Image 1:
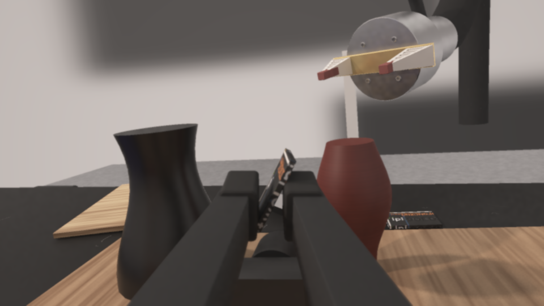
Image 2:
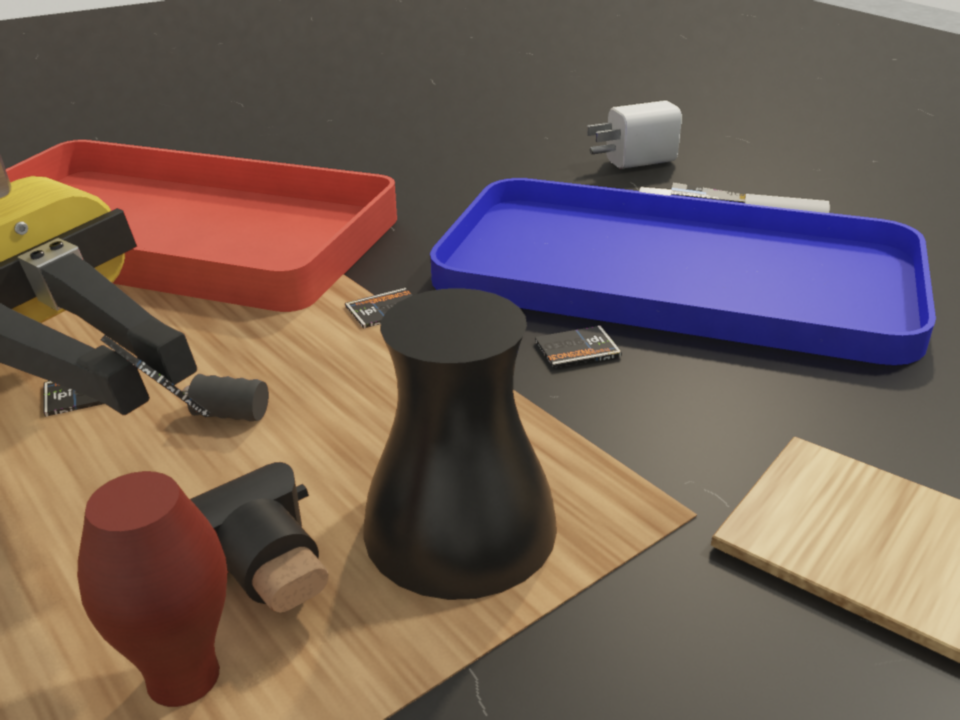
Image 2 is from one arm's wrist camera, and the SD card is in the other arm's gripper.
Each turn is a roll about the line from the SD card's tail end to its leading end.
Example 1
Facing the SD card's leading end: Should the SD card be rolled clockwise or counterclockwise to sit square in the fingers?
Clockwise
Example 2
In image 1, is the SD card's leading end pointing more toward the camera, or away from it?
Away
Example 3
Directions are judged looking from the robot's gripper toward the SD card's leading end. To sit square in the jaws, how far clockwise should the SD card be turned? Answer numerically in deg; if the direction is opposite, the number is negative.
-25.9
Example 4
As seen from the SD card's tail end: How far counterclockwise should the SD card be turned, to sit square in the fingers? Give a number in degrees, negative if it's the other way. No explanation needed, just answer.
+25.9
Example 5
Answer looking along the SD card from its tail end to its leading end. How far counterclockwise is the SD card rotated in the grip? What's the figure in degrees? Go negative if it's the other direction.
-25.9
